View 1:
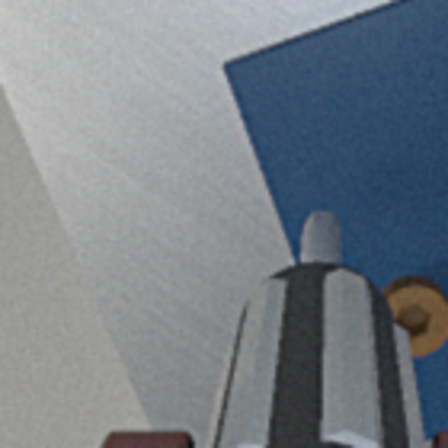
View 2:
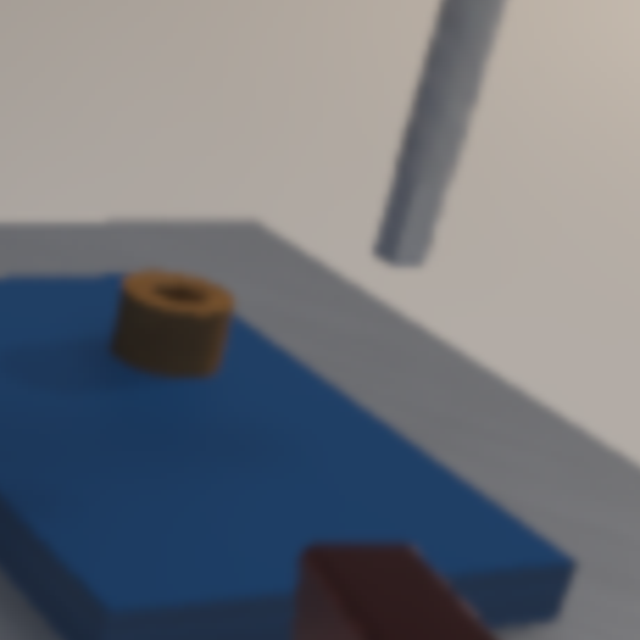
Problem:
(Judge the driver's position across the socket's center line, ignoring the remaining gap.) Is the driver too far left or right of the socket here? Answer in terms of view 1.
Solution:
left
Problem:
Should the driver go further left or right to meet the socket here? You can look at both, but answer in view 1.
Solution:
right
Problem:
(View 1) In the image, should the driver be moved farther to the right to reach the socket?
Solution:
Yes
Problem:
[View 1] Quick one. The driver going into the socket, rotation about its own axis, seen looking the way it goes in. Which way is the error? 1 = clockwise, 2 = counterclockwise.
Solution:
1
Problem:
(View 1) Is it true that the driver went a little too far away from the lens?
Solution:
No
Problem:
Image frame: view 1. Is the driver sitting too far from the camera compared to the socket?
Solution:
No
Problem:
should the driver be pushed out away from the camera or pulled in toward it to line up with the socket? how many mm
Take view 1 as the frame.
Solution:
pushed out away from the camera, 24.9 mm
